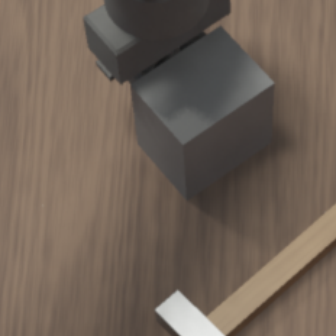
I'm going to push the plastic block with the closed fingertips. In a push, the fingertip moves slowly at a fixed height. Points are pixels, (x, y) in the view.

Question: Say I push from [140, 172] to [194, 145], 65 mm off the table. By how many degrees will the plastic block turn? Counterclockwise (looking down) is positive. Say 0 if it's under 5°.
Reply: 13
